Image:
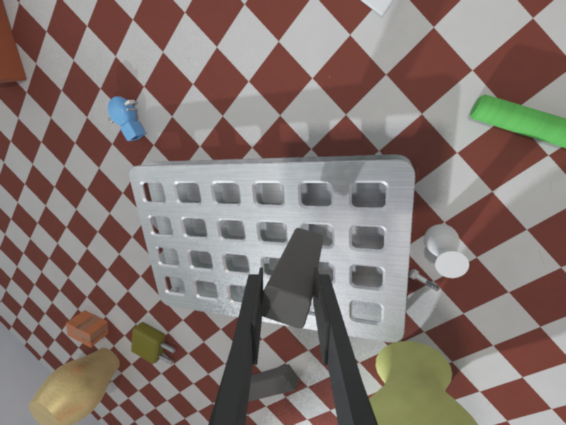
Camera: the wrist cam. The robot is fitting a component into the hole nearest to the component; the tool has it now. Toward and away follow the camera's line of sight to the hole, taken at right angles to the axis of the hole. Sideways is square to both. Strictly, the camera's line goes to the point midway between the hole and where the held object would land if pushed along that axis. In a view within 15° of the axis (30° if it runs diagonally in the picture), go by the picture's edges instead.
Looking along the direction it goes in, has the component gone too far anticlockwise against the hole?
No

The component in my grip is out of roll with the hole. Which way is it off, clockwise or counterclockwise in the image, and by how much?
Clockwise, by 16.7°.

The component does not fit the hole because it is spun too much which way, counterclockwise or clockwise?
clockwise

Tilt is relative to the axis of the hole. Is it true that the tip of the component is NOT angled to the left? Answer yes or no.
no

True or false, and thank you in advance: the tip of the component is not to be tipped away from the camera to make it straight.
True

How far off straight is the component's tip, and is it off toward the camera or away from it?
7.7°, away from the camera

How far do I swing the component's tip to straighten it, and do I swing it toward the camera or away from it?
7.7°, toward the camera

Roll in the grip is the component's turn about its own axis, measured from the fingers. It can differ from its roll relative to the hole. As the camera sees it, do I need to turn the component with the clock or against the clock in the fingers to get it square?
against

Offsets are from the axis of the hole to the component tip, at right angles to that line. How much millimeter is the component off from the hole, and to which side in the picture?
4.0 mm to the left

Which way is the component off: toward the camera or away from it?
Toward the camera, 1.3 mm.
